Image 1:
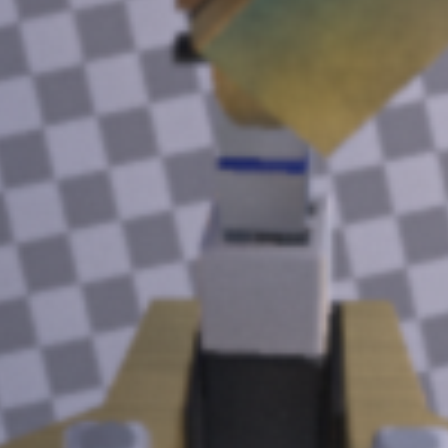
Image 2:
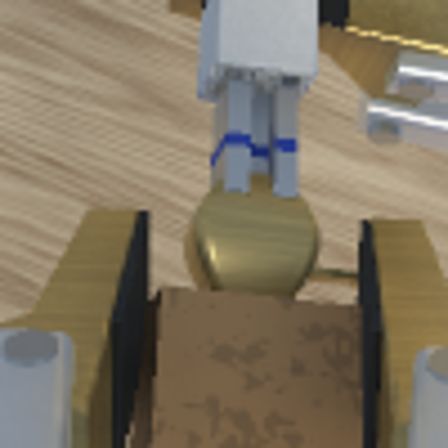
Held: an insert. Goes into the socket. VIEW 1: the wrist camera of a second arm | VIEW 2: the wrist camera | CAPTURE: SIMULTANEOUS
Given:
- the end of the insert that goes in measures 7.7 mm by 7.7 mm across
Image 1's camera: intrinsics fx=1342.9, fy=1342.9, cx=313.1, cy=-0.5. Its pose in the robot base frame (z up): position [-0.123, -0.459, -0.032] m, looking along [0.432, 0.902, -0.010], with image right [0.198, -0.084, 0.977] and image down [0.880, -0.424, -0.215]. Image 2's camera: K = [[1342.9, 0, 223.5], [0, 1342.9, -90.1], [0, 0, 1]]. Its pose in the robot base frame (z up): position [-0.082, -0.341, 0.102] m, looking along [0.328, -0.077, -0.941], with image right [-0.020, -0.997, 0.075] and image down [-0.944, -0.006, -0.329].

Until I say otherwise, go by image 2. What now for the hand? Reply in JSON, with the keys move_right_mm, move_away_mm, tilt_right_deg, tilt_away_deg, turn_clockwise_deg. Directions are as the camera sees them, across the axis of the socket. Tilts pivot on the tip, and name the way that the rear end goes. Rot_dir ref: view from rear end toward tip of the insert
{"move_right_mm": 0.0, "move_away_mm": -0.1, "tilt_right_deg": 0, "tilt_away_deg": 0, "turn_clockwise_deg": 0}
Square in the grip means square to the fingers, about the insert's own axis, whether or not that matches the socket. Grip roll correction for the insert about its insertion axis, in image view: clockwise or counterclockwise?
counterclockwise
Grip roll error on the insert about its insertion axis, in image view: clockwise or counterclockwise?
clockwise
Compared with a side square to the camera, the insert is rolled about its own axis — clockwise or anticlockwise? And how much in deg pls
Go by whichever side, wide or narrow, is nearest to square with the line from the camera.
Can't tell exactly from this view: probably between 22° clockwise and 8° anticlockwise. I'd look again from closer, or from another side.
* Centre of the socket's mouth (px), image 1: x=267, y=220
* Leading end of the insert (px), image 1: x=266, y=212
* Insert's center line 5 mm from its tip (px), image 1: x=265, y=163
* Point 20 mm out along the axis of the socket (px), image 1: x=266, y=18
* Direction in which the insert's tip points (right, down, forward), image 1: [-0.01, 0.94, 0.35]
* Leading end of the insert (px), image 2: x=255, y=96
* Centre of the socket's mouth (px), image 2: x=256, y=88
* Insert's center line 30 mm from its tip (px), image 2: x=247, y=380
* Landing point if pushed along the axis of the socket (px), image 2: x=256, y=88
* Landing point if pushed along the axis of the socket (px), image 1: x=266, y=220
